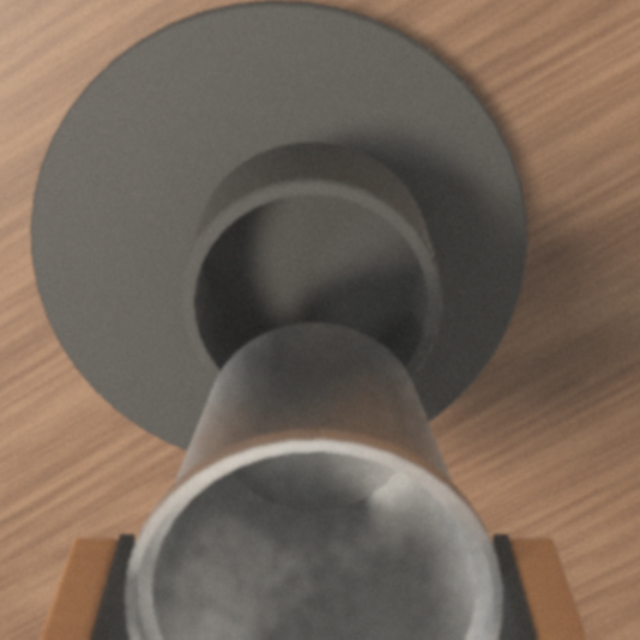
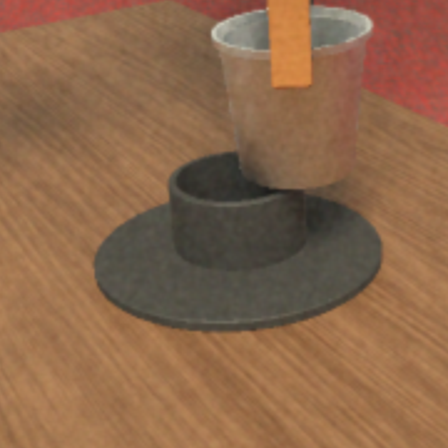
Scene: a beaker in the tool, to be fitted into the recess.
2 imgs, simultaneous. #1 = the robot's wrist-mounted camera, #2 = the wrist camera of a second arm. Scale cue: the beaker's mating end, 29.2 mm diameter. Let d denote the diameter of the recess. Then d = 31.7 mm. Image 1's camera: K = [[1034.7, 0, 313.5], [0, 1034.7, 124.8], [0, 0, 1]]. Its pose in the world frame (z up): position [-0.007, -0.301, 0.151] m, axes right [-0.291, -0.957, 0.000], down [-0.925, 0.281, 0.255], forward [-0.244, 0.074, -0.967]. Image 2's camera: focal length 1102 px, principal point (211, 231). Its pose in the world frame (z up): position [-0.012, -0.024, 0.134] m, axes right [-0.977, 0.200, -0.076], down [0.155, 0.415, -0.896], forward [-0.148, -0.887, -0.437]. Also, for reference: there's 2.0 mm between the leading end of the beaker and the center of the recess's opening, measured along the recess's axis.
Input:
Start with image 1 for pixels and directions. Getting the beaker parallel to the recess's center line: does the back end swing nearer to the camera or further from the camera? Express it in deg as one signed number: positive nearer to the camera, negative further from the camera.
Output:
0
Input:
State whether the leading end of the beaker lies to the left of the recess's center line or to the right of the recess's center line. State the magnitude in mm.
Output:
Right, 0.4 mm
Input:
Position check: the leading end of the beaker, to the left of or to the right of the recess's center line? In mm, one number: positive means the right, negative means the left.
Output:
0.4
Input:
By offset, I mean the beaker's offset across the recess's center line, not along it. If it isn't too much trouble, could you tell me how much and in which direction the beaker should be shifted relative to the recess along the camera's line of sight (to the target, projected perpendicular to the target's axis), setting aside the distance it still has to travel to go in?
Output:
16.1 mm toward the camera
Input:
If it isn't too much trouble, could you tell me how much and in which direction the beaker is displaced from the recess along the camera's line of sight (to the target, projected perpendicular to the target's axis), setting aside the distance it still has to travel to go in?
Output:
16.1 mm away from the camera
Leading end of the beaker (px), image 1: (313, 420)
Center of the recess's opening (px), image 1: (311, 305)
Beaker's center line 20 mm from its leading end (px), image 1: (313, 509)
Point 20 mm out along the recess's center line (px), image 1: (310, 378)
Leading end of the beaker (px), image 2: (297, 166)
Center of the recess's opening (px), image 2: (235, 176)
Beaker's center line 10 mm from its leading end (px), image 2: (295, 129)
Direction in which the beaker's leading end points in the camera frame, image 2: [0.08, 0.90, 0.44]
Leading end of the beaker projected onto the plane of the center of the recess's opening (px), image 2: (297, 173)
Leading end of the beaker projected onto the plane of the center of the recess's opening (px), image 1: (313, 412)
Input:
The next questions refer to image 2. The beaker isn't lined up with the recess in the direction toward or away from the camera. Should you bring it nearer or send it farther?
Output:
Farther
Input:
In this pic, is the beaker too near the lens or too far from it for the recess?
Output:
Too near
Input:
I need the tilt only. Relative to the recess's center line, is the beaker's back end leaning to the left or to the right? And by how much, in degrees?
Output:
0°
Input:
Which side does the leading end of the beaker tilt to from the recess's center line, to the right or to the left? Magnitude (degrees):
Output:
0°
